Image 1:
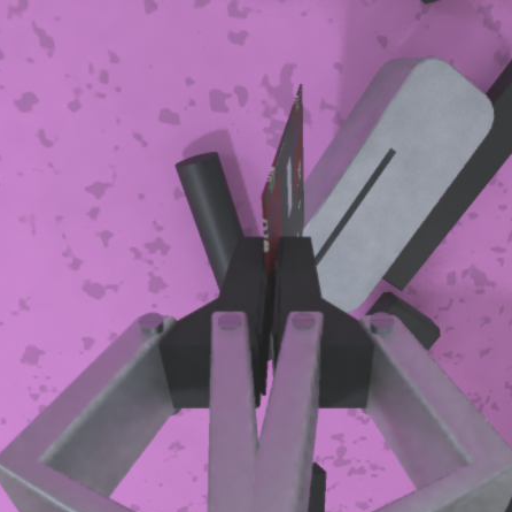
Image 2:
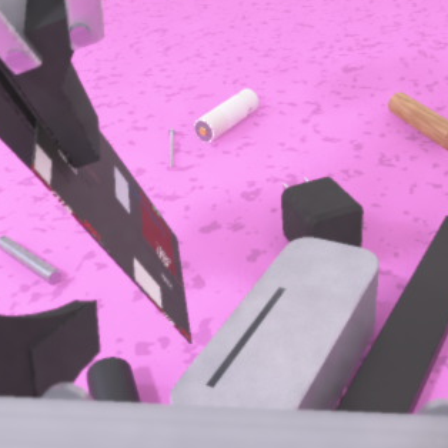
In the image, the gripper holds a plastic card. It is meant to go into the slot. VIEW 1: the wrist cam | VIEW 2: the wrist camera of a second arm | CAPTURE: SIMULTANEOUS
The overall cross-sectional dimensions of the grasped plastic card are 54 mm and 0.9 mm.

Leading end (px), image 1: (302, 159)
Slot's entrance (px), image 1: (352, 208)
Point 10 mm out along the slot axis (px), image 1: (360, 215)
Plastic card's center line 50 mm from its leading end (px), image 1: (287, 226)
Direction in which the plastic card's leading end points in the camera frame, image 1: [0.09, -0.57, 0.82]
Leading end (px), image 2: (183, 287)
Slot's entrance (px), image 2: (249, 332)
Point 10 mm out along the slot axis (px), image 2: (246, 312)
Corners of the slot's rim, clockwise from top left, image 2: (279, 286), (286, 288), (213, 388), (205, 385)
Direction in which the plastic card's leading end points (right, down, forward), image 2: [0.33, 0.51, 0.79]
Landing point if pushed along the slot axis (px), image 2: (187, 303)
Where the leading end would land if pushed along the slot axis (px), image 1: (298, 155)

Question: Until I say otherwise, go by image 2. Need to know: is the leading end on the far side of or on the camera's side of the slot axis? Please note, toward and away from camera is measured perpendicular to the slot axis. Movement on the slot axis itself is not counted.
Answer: Far side

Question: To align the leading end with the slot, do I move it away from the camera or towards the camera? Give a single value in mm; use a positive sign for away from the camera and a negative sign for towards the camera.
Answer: -23.3

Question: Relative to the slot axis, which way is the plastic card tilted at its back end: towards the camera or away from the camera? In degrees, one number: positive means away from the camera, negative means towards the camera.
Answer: -11.8

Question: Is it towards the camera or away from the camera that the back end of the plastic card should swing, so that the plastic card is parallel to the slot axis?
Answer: Away

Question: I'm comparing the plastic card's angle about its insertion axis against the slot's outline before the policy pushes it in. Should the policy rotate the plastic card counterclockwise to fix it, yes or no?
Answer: No.

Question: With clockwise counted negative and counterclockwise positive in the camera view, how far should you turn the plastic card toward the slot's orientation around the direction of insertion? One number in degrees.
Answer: -36.1°
